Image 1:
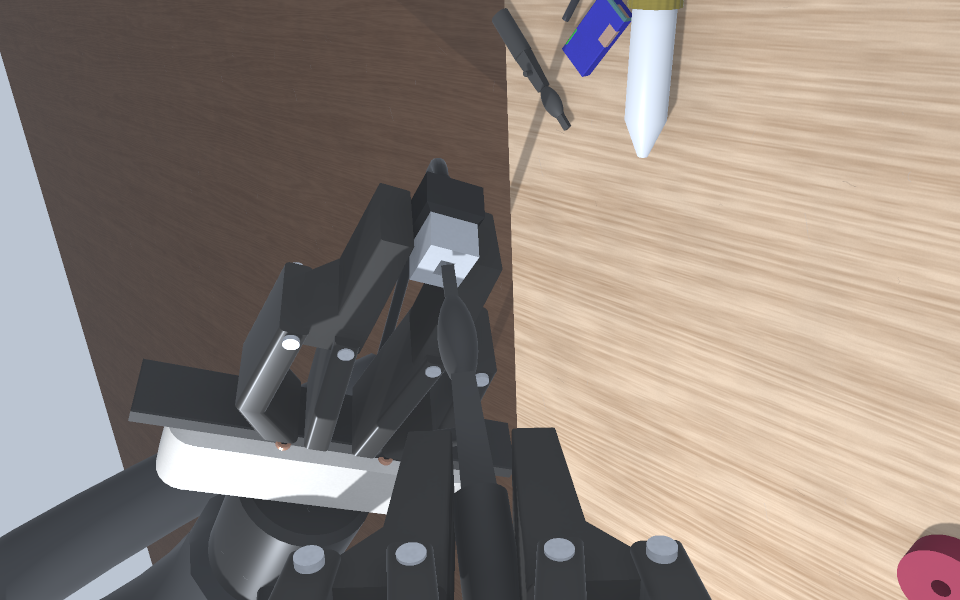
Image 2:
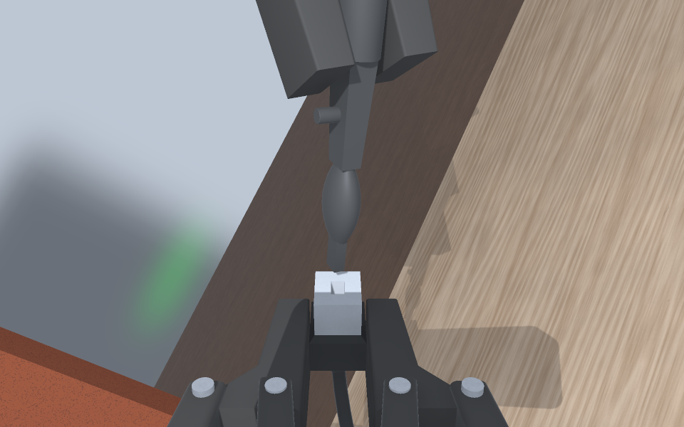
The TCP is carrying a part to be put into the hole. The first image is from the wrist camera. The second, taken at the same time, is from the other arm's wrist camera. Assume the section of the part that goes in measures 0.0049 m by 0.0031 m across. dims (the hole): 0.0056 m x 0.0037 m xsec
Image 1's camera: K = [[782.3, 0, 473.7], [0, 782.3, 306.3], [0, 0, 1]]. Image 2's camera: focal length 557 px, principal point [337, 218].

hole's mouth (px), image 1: [443, 268]
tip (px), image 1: [447, 270]
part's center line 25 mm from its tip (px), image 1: [460, 359]
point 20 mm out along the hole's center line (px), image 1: [445, 336]
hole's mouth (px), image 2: [337, 287]
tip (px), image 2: [335, 267]
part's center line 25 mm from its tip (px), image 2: [342, 184]
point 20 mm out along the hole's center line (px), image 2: [337, 224]
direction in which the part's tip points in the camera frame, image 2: [-0.08, 0.87, 0.48]
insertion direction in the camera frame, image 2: [0.00, 0.85, 0.52]
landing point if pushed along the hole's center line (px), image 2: [335, 278]
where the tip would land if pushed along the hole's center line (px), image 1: [447, 258]

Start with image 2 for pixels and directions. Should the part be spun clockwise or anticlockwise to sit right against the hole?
clockwise

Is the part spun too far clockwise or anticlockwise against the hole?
anticlockwise

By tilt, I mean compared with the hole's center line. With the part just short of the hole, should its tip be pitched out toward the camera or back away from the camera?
Back away from the camera

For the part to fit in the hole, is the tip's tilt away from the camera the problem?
No

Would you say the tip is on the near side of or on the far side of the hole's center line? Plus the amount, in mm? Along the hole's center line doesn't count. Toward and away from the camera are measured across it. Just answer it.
far side, 4.0 mm

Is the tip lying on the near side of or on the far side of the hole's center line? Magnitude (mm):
far side, 4.0 mm

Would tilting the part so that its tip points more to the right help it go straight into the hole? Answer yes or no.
yes
